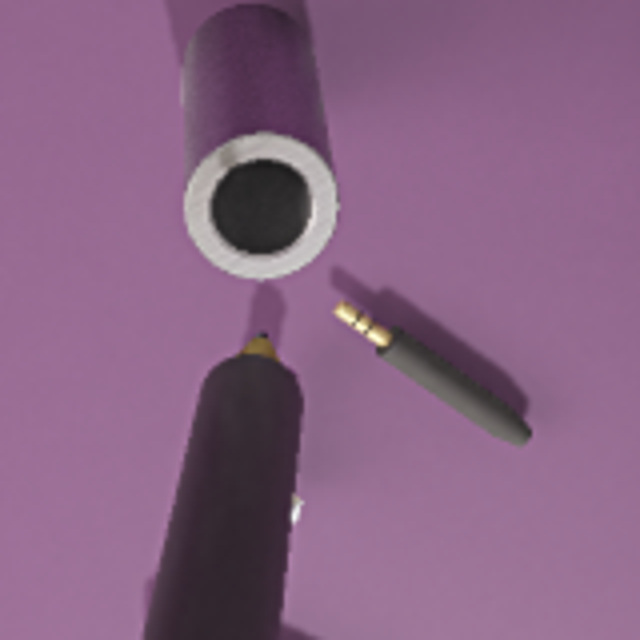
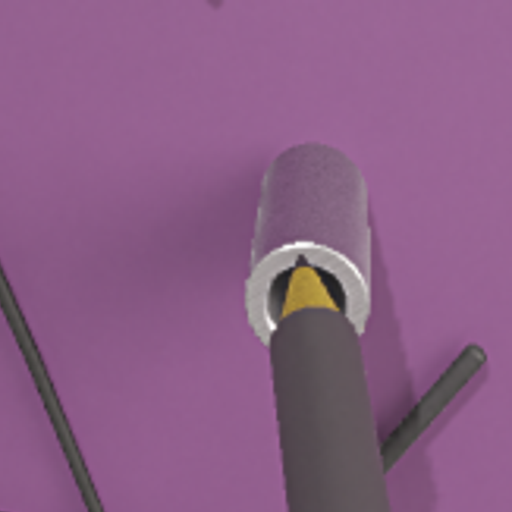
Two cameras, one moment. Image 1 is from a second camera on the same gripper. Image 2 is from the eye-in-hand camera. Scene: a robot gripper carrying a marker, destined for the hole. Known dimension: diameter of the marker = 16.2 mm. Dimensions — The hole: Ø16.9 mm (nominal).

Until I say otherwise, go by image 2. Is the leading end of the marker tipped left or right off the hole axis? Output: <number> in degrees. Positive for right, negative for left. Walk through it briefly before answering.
Leading end at x=301, y=257
50 mm back along its center line: x=326, y=424
If it were straight, that would be at x=290, y=385
The difference has a component of 38.6 px right
At about 6.08 px/mm, that's 38.6 / 6.08 = 6.3 mm
Its back end leans asin(6.3 / 50) = 7° that way, so its leading end points left
=> -7

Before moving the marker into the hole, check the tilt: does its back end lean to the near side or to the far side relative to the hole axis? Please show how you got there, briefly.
Leading end at x=301, y=257
50 mm back along its center line: x=326, y=424
If it were straight, that would be at x=290, y=385
The difference has a component of 37.8 px to the far side
At about 5.49 px/mm, that's 37.8 / 5.49 = 6.9 mm
Its back end leans asin(6.9 / 50) = 8° that way, so its leading end points to the near side
=> Far side

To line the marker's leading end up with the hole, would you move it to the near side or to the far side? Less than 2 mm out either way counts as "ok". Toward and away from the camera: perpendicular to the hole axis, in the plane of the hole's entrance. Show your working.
Image 2: leading end at x=301, y=257, hole at x=307, y=306
Image 1: leading end at x=262, y=335, hole at x=262, y=210
Let g be the gap along the axis, d the offset away from image 2's camera, and s the offset to the right in image 2
s ≈ -1.9 mm
In image 2 it looks -8.6 mm out along the axis: 0.42 g + 0.91 d + 0.01 s = -8.6
In image 1 it looks 20.0 mm out along the axis: 0.44 g - 0.87 d - 0.22 s = 20.0
Solving: g = 13.5 mm, d = -15.7 mm
=> Far side

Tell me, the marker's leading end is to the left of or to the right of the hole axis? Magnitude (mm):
Left, 1.9 mm
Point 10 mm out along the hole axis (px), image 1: x=264, y=238
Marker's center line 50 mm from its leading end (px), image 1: x=240, y=465
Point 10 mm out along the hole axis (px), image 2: x=305, y=328
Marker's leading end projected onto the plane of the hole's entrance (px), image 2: x=303, y=229
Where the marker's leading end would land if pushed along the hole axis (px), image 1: x=259, y=295
